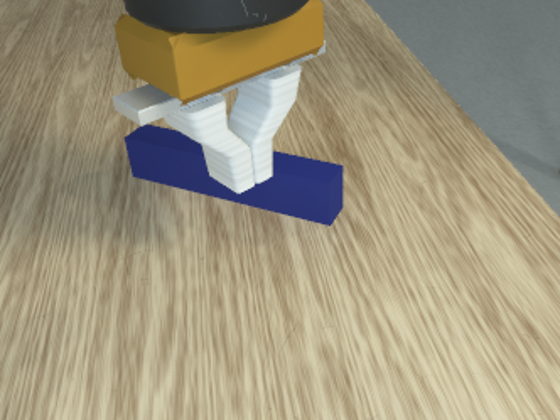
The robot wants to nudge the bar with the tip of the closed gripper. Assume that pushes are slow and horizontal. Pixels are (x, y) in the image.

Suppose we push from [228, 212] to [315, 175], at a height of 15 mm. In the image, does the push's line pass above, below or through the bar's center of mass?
Below it

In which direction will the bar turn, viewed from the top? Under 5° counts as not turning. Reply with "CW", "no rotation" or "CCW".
CCW
